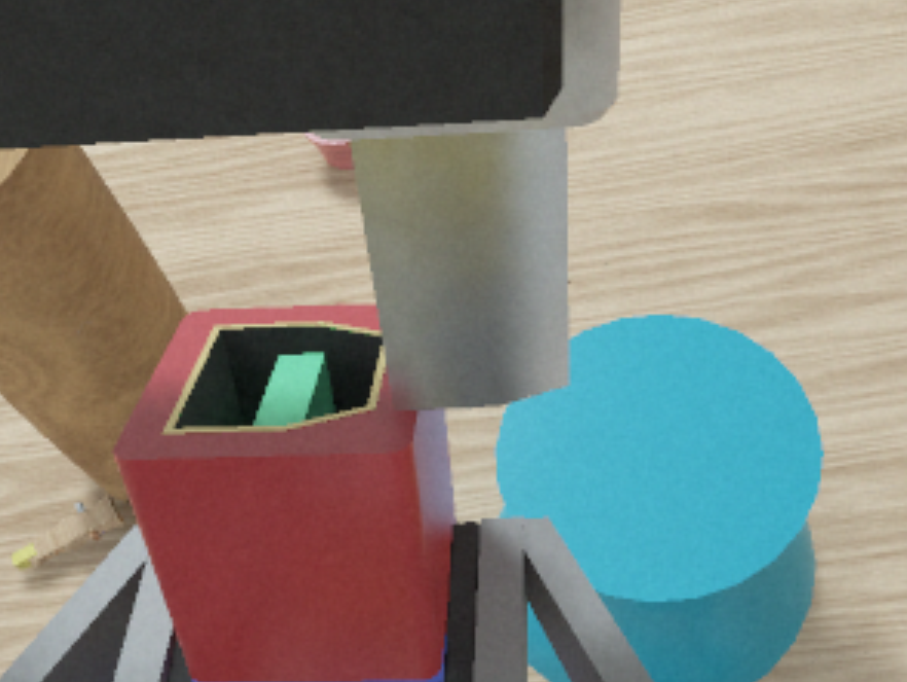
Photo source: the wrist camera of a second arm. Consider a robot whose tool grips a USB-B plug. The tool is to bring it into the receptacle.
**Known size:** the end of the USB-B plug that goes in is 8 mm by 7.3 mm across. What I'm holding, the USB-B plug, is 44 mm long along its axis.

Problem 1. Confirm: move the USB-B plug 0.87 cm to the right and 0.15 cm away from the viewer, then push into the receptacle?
Not yet. That move goes the wrong way. Swing the USB-B plug's back end 7° away from the viewer, pivoting on its leading end. Shift the USB-B plug 0.87 cm to the left and 0.15 cm away from the viewer. Then guide it straight in.
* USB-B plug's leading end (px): [483, 353]
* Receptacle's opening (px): [286, 373]
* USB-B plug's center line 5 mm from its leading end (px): [475, 250]
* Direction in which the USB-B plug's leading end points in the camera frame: [0.06, 0.66, 0.75]
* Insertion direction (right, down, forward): [0.06, 0.74, 0.67]
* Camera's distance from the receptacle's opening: 5.0 cm

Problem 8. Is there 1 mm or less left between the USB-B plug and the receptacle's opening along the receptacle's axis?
Yes
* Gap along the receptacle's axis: 0.06 cm
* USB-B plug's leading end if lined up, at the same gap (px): [284, 361]
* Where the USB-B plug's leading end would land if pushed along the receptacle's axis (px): [484, 366]
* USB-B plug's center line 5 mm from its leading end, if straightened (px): [475, 243]
